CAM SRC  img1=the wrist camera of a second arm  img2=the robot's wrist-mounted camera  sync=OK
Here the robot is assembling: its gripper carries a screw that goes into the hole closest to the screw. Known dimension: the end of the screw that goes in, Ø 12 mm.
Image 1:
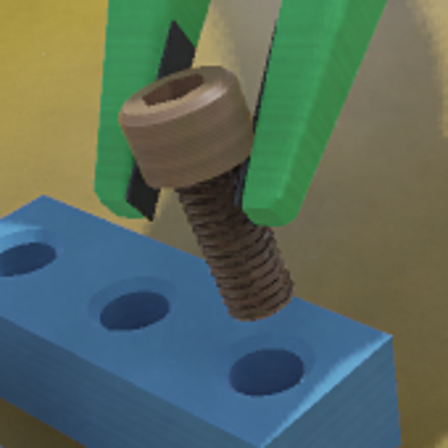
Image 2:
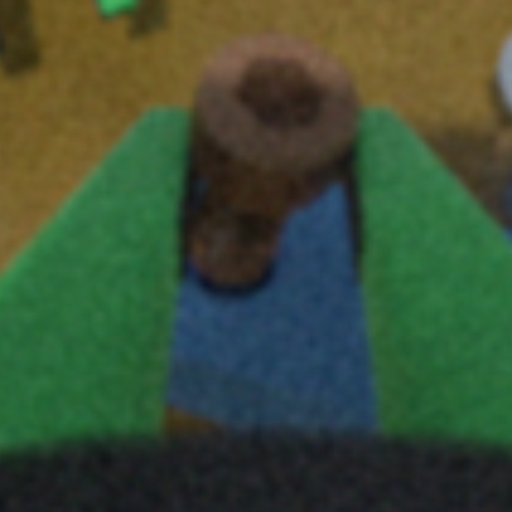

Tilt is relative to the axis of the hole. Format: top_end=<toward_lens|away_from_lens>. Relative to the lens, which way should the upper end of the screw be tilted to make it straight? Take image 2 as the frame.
top_end=away_from_lens

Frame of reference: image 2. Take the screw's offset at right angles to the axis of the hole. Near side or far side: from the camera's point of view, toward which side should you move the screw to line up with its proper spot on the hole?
Far side

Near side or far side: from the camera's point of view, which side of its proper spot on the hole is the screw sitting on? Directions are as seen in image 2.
Near side

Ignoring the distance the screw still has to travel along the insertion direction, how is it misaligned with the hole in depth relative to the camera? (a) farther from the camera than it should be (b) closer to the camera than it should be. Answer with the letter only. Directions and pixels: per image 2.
b

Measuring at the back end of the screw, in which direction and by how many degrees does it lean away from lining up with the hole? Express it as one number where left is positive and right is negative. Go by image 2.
-13°

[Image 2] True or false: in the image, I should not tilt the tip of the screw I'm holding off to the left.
True

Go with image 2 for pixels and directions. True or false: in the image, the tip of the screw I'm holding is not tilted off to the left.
False
